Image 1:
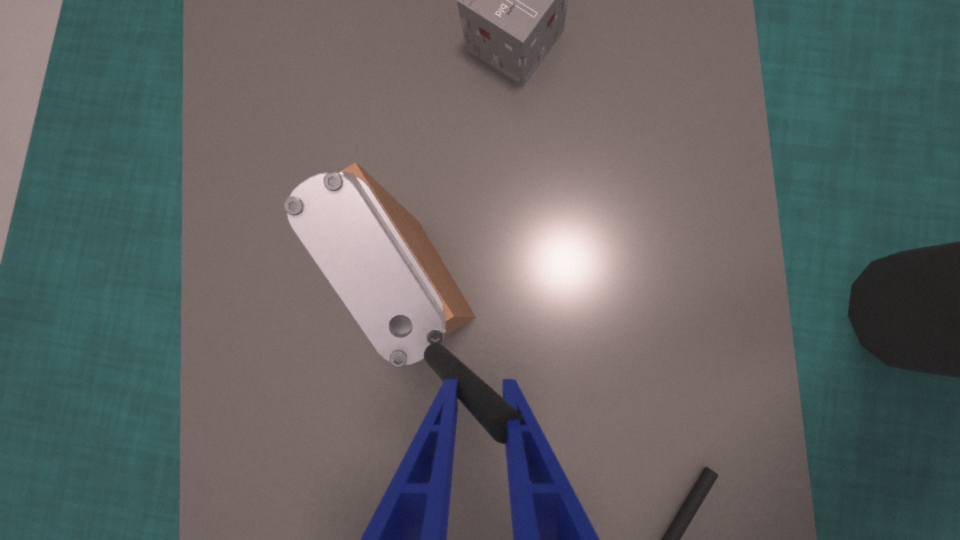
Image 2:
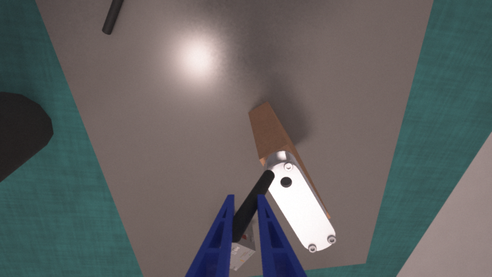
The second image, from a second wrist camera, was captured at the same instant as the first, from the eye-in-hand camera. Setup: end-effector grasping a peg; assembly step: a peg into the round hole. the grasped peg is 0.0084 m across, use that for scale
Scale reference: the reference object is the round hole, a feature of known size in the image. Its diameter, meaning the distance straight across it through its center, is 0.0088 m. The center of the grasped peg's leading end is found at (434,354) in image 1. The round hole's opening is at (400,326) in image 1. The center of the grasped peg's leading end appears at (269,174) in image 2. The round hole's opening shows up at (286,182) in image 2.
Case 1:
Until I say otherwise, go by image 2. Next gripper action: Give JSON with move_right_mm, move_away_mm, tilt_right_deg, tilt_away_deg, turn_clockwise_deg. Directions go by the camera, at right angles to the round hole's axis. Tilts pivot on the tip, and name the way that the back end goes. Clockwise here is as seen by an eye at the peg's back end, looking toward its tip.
{"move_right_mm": 11.3, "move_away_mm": 9.8, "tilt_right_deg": 15, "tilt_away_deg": -2, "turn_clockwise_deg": 0}
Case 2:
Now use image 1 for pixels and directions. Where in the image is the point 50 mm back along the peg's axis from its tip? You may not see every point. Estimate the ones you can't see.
(481,400)
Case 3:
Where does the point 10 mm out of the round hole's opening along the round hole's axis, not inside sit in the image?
(398,334)
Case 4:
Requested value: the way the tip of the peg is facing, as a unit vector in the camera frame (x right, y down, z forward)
[-0.33, -0.09, 0.94]
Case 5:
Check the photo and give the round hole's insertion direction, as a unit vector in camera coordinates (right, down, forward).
[-0.08, -0.17, 0.98]
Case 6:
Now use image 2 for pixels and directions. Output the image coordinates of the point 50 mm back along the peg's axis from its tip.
(245,214)
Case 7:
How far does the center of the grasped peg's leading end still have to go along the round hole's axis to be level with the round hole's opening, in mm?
8.0 mm
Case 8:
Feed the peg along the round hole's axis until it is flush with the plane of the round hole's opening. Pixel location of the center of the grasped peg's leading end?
(269,171)
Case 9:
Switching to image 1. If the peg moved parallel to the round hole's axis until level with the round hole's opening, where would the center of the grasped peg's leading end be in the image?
(434,346)
